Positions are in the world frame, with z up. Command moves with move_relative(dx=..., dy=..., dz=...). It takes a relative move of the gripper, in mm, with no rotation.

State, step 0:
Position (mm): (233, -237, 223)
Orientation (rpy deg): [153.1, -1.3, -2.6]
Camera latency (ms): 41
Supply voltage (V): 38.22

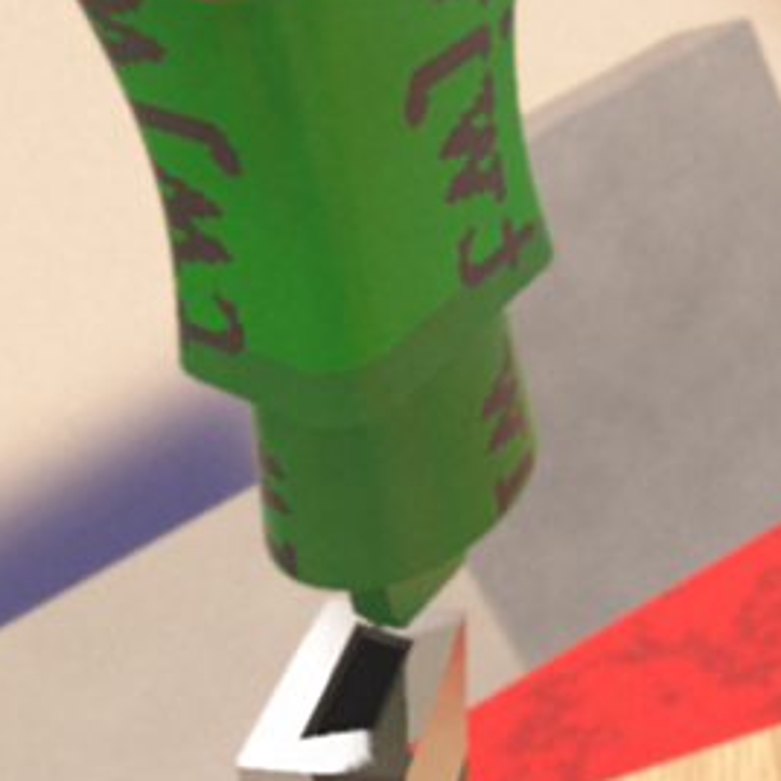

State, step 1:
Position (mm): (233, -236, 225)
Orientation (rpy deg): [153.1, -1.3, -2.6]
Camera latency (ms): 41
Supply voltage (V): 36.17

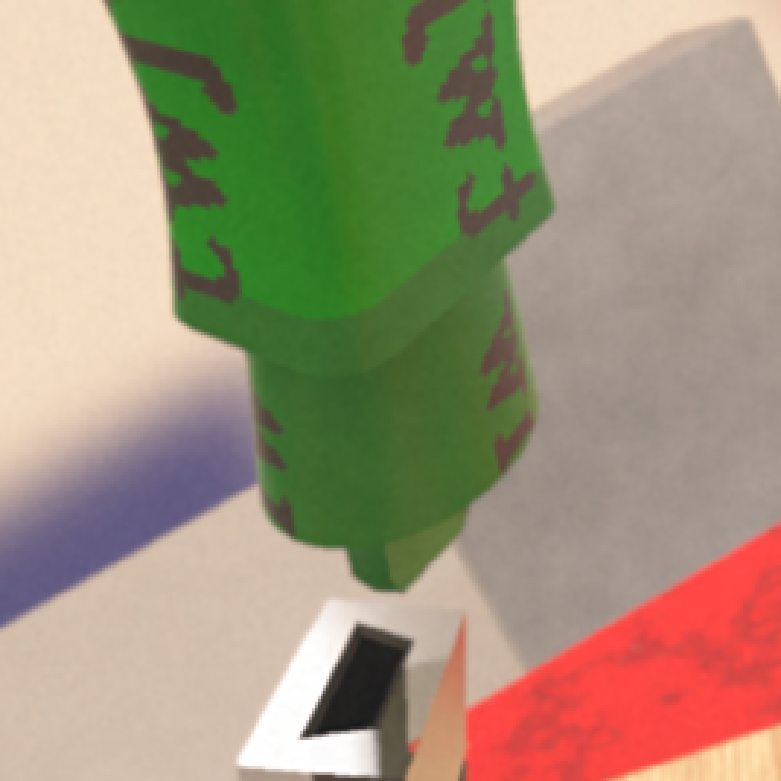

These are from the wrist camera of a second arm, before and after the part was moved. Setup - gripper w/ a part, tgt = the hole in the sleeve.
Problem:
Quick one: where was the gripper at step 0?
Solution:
(233, -237, 223)

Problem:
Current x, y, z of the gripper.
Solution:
(233, -236, 225)
